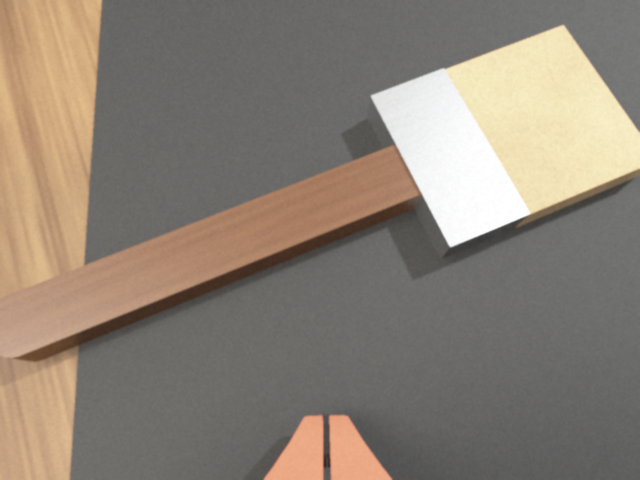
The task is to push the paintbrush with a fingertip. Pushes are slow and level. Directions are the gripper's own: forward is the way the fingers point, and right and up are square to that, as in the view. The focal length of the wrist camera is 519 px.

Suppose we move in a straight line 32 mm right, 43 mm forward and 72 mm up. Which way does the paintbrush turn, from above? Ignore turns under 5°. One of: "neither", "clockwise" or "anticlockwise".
neither

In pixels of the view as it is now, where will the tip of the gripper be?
[422, 139]
